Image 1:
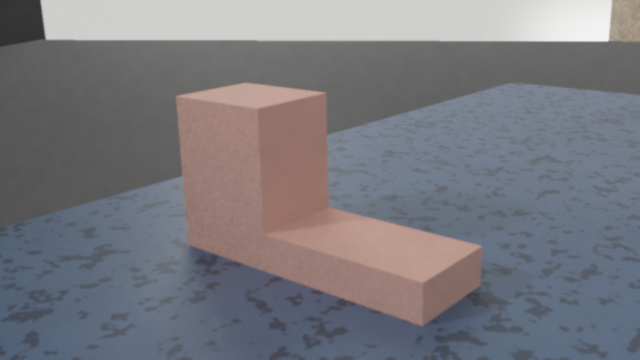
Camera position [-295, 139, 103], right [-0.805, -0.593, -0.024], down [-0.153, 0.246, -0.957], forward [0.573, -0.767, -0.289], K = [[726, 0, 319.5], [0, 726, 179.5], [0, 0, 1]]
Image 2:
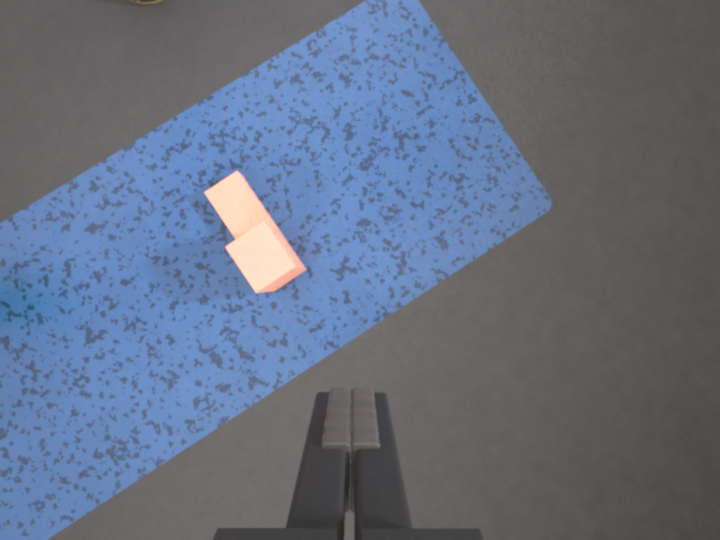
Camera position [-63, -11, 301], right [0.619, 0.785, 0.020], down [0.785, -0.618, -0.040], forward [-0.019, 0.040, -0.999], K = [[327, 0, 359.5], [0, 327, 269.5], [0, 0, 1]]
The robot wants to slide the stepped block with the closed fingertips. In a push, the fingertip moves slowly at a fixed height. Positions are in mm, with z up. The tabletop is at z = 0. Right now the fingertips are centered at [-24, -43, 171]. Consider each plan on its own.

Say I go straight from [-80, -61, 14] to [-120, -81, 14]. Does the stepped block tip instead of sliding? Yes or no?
No

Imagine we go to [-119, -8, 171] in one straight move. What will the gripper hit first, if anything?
Nothing

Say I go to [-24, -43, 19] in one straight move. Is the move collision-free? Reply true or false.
true

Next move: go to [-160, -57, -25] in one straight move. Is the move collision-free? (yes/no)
no

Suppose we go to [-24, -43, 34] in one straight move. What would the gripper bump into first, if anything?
Nothing
